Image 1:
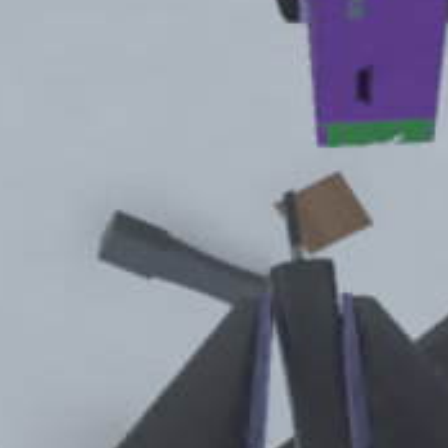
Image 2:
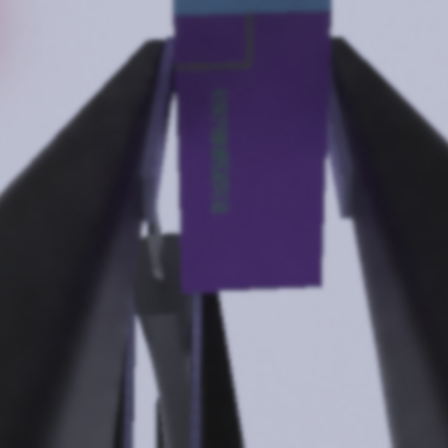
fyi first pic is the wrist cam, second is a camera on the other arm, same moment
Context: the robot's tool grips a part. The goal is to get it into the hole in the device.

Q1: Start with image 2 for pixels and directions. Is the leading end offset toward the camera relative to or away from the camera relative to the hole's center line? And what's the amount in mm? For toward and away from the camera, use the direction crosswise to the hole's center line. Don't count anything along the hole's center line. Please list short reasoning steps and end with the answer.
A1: Image 2: leading end at [151, 218], hole at [226, 173]
Image 1: leading end at [288, 201], hole at [364, 85]
Let g be the gap along the axis, d the offset away from image 2's camera, and s the offset to the right in image 2
s ≈ -11.1 mm
In image 2 it looks 6.4 mm out along the axis: 0.77 g - 0.64 d - 0.03 s = 6.4
In image 1 it looks 14.0 mm out along the axis: 0.74 g + 0.67 d + 0.08 s = 14.0
Solving: g = 13.7 mm, d = 7.0 mm
Final answer: 7.0 mm away
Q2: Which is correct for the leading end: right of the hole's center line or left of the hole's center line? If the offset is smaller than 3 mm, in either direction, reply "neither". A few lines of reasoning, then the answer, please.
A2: Leading end at [151, 218], hole at [226, 173]
Gap along the axis ≈ 13.8 mm
Pushed straight in, it lands at [147, 144]
Its miss has a component of 78.4 px left
Scale that way ≈ 7.06 px/mm
Offset = 78.4 / 7.06 = 11.1 mm
Final answer: Left
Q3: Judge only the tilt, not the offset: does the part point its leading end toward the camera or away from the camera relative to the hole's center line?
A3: Toward
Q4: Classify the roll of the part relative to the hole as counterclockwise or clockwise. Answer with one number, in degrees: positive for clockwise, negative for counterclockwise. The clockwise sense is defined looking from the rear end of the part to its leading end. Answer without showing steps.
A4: -1
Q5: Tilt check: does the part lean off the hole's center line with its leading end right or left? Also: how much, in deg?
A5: 5 deg left
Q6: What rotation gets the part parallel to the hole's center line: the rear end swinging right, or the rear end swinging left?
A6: Left
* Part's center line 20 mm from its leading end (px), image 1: [310, 342]
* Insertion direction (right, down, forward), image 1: [-0.06, -0.74, 0.67]
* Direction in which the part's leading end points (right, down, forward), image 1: [-0.15, -0.82, 0.56]
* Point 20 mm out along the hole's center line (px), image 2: [228, 281]
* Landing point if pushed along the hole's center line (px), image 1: [283, 123]
